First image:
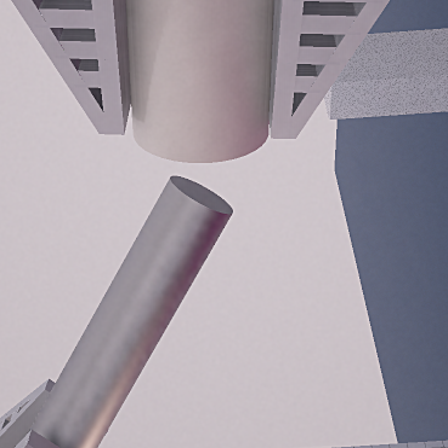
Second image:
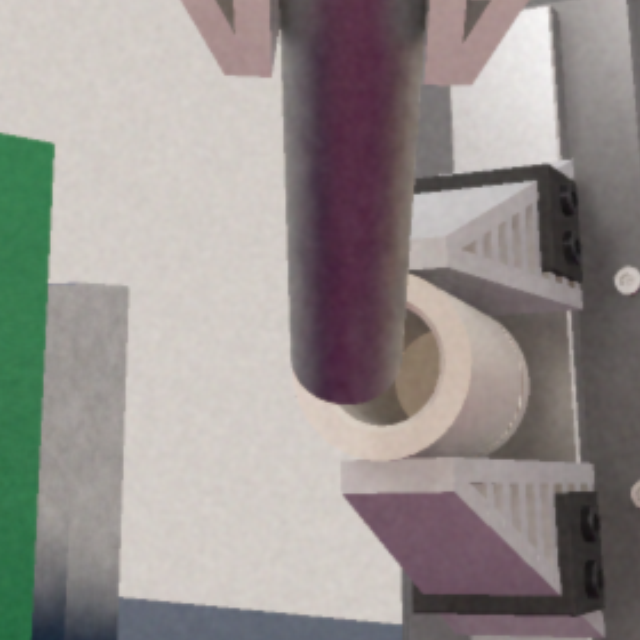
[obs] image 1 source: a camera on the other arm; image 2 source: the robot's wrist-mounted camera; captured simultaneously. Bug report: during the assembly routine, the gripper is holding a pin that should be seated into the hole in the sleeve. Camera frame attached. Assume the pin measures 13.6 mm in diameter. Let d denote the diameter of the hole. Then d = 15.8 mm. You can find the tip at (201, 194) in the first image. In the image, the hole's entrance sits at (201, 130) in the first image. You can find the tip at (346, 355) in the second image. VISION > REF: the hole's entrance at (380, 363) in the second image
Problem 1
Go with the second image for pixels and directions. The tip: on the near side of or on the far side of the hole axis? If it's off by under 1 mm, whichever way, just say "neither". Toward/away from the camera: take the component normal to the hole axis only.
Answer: neither
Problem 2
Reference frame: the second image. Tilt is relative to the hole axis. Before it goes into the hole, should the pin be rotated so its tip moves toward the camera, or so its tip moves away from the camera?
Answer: It should be rotated so its tip moves toward the camera.
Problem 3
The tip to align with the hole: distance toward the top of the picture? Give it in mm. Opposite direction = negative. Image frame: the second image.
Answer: 0.2
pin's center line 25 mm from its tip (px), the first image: (139, 304)
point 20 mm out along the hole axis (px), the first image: (201, 222)
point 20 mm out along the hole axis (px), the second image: (336, 350)
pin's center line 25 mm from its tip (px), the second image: (348, 225)
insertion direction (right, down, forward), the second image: [0.27, 0.30, 0.91]
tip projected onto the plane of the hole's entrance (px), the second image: (376, 363)
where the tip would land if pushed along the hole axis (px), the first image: (201, 128)
